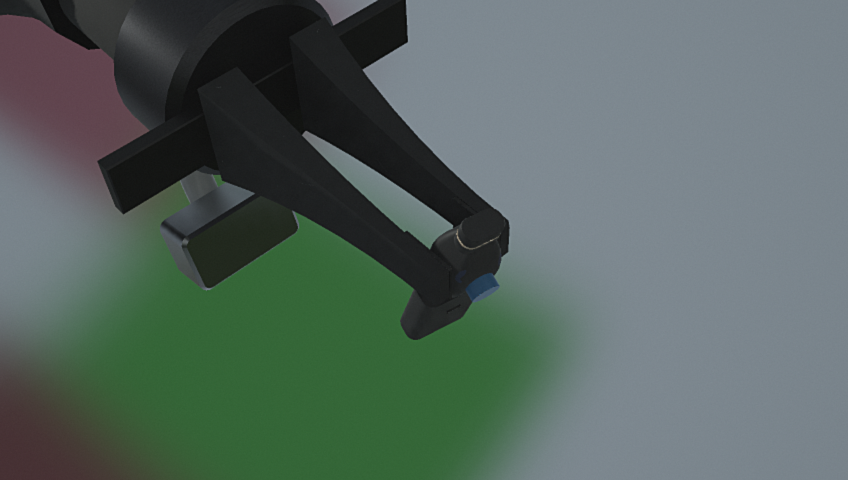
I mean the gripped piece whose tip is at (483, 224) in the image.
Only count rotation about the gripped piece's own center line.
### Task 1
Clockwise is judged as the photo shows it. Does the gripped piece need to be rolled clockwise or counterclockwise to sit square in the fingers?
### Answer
Counterclockwise
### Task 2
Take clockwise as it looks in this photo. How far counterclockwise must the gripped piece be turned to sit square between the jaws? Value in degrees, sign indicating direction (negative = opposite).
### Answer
+11
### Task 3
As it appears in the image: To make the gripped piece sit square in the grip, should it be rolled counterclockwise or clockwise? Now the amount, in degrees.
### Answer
11° counterclockwise
